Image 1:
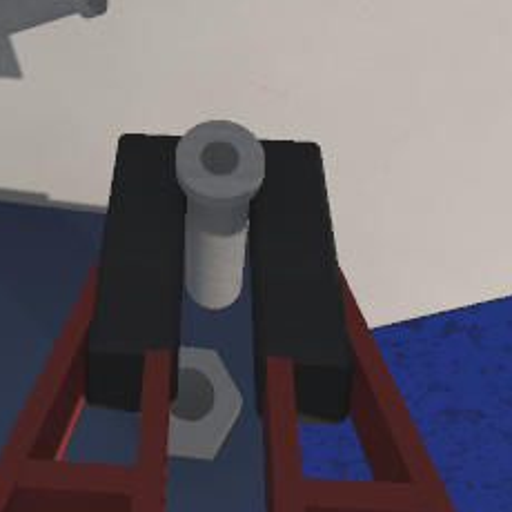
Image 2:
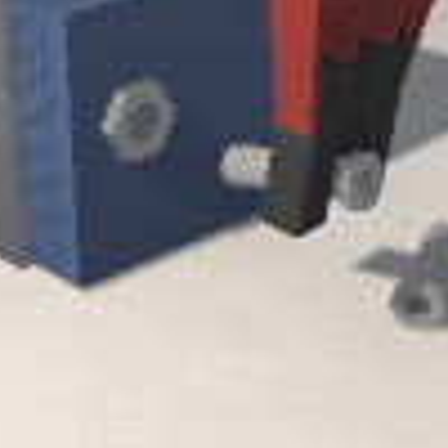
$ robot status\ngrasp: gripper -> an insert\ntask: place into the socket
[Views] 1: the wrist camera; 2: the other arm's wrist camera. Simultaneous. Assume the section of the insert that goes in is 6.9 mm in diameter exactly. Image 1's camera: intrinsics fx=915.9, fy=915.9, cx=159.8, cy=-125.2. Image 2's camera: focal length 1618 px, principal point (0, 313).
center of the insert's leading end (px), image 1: (213, 280)
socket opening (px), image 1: (188, 393)
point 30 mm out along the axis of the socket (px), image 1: (223, 252)
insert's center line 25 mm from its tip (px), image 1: (219, 165)
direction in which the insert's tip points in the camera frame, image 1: [0.01, 0.77, 0.64]
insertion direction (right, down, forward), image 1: [-0.12, 0.85, 0.52]
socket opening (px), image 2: (144, 123)
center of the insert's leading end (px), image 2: (235, 164)
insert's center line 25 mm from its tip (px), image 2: (358, 181)
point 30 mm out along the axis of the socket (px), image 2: (263, 171)
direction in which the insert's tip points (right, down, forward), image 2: [-0.67, -0.17, 0.73]
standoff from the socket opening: 23.2 mm
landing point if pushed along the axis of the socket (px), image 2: (145, 128)
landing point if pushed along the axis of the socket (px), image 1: (187, 385)
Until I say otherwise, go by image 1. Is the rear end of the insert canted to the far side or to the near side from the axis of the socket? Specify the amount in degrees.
near side, 10.2°
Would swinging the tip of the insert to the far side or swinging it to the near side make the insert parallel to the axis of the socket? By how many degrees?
near side, 10.2°
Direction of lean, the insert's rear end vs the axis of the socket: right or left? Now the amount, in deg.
left, 5.1°
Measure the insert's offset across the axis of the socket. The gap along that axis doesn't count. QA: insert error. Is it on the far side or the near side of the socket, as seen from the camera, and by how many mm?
Far side, 0.9 mm
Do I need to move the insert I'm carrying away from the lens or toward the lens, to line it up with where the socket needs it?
I need to move it toward the lens.
